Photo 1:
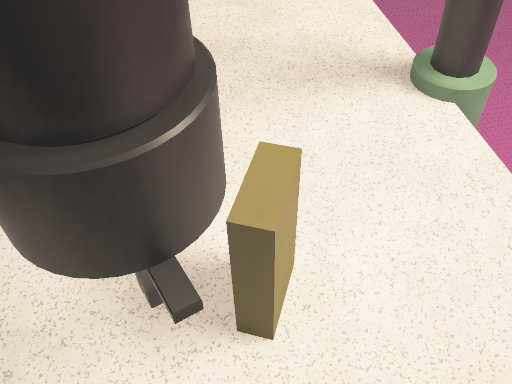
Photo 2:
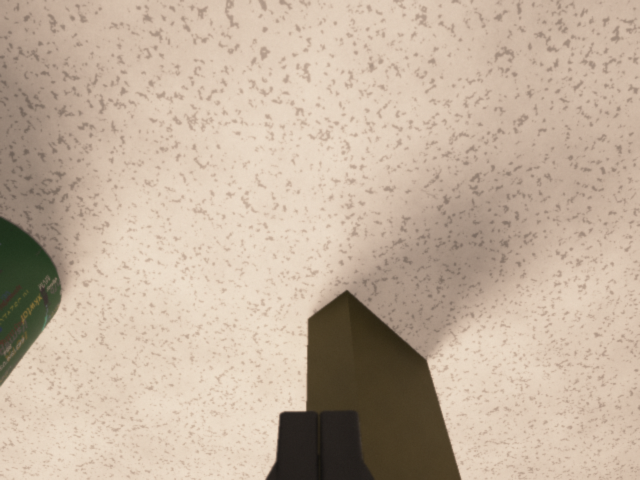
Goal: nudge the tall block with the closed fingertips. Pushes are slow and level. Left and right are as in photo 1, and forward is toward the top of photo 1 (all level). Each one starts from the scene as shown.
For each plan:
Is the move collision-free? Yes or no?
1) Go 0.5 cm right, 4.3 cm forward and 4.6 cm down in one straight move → Yes
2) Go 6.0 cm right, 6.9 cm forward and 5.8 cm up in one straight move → Yes
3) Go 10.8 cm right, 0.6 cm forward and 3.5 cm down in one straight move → Yes
